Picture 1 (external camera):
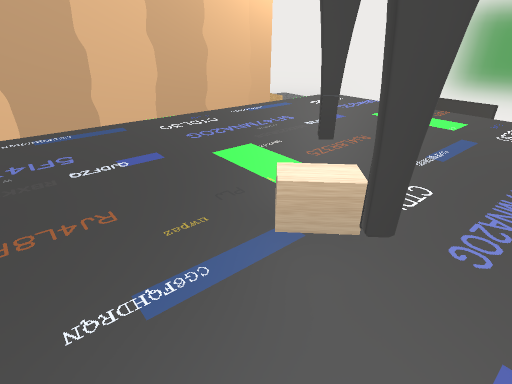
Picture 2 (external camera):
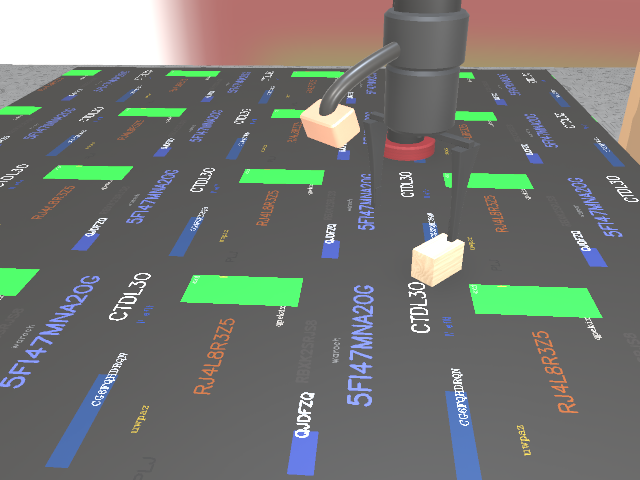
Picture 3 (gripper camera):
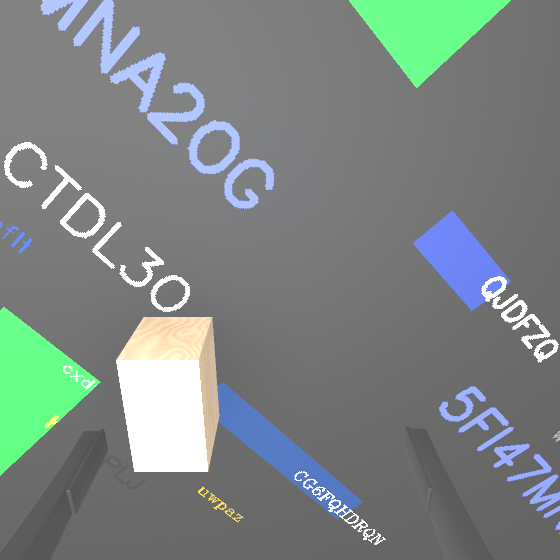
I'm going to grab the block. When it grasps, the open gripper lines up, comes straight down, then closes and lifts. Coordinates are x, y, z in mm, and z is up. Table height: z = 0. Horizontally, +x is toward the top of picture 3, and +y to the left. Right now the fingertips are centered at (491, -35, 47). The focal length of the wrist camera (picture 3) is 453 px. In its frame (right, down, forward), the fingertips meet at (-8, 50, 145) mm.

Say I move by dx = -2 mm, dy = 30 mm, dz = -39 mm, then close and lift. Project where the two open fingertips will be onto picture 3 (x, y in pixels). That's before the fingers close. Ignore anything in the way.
(66, 376) and (303, 374)

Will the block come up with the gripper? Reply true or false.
true

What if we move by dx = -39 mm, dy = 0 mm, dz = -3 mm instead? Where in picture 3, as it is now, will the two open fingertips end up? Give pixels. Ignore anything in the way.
(124, 520) and (391, 518)

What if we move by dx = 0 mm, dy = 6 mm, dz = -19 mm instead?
(110, 401) and (374, 399)

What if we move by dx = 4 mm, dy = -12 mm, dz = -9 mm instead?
(151, 411) and (435, 409)
